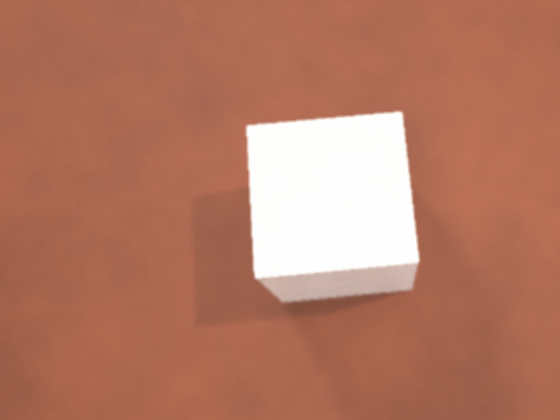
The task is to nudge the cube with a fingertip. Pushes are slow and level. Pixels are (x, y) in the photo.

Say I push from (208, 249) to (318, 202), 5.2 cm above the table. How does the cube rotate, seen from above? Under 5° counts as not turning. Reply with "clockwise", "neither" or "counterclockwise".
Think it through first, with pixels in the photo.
In the photo, it goes mostly right.
The center of mass is at (337, 215). Projected to the push's height, it's at (332, 199).
The push's line passes through the center of mass.
Pushing right, through the center of mass, slides it with almost no turn.
Answer: neither
